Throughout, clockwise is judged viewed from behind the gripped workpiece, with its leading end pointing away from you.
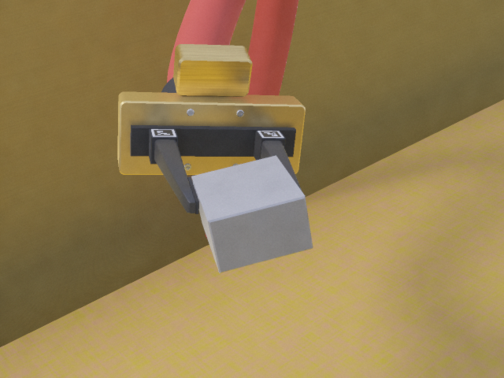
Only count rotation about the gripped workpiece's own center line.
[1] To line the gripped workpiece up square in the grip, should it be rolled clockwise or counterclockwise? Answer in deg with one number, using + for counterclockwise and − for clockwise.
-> 15
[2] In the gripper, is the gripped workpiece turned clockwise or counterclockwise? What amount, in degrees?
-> clockwise, 15°
